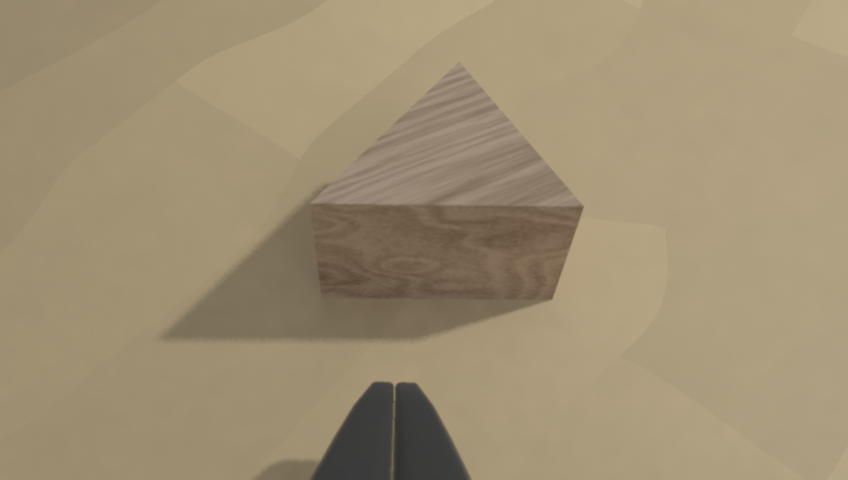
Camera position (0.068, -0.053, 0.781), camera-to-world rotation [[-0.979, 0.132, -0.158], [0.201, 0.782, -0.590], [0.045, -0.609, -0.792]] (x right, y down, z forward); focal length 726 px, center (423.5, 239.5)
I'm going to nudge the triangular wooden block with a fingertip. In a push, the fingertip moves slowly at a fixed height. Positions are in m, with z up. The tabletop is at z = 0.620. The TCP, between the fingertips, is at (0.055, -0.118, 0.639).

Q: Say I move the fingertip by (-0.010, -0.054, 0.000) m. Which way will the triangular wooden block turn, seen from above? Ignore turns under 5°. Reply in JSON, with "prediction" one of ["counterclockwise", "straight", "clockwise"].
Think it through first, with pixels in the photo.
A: The push goes from (394, 400) to (394, 202).
In the photo, it goes mostly up.
The center of mass is at (446, 204).
The push's line passes left of the center of mass.
Pushing up, left of the center of mass, turns it clockwise.
Answer: {"prediction": "clockwise"}

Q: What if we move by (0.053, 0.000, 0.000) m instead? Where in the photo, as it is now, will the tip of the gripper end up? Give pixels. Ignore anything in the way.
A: (133, 444)
